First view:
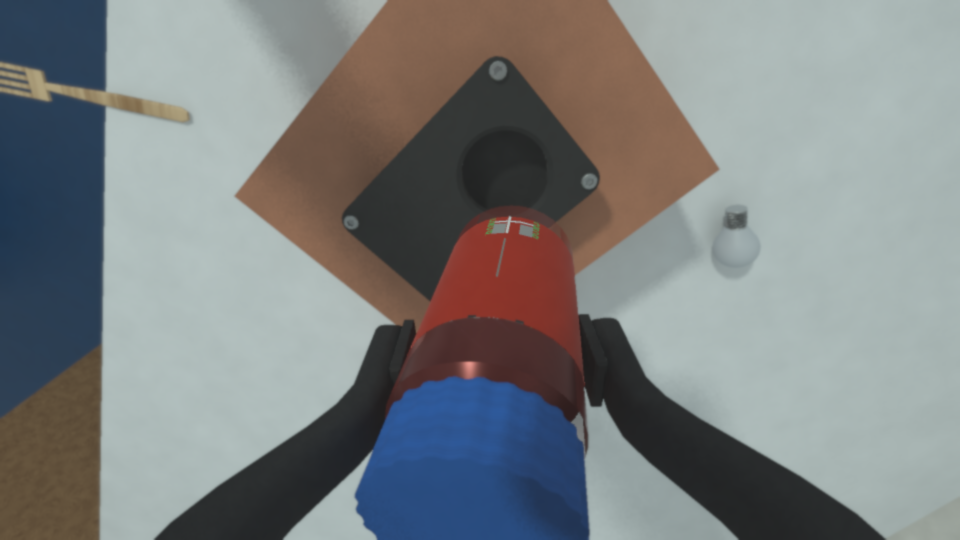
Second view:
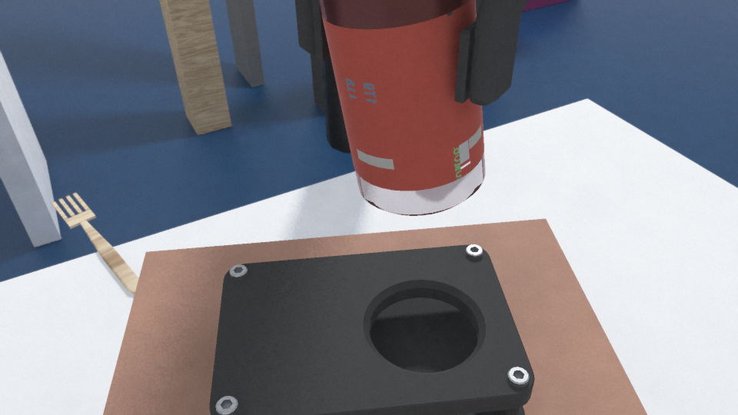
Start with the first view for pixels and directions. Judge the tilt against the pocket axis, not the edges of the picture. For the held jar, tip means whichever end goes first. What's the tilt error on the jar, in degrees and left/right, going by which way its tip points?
8° right
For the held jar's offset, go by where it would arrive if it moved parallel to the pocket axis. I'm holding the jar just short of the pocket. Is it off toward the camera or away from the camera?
It's off away from the camera.
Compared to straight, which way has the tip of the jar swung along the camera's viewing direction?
Toward the camera
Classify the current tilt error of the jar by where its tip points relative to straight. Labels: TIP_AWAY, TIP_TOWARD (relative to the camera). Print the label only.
TIP_TOWARD
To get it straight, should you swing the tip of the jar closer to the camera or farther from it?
farther
